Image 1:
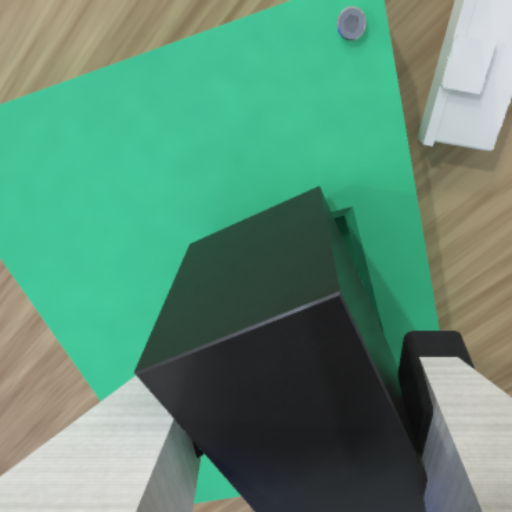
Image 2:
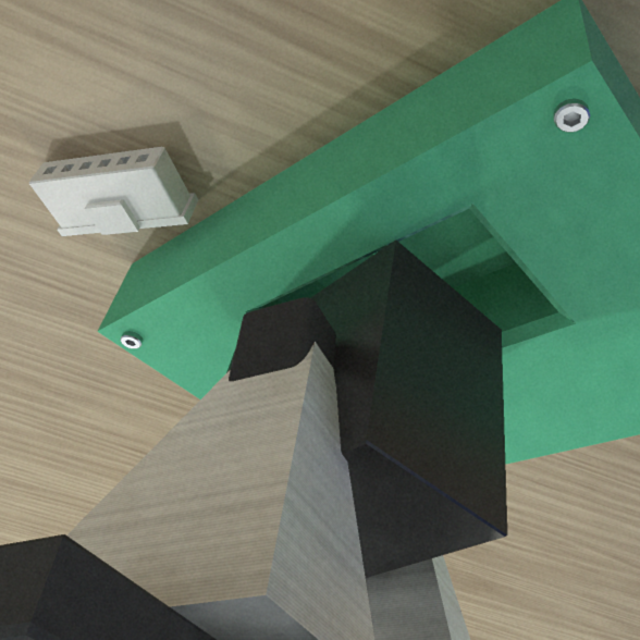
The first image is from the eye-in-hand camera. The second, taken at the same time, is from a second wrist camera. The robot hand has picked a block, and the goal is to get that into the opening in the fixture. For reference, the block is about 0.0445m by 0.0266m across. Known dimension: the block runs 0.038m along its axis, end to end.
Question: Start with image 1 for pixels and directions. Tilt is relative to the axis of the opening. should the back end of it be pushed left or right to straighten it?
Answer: left
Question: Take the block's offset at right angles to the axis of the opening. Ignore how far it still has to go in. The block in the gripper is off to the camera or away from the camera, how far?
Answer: To the camera, 8.4 mm.
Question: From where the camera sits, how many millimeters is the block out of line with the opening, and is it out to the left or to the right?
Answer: 1.2 mm, to the left
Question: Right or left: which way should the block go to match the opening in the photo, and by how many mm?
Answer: Right, 1.2 mm
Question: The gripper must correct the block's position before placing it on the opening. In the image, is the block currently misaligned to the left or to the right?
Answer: To the left
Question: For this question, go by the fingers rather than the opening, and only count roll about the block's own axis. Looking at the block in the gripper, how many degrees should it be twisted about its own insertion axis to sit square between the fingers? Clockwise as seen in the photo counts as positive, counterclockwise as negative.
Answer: 24°
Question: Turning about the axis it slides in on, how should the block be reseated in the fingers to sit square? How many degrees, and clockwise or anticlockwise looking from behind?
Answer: 24 degrees clockwise
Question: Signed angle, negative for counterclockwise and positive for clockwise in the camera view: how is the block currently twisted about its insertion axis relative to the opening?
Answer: -8°
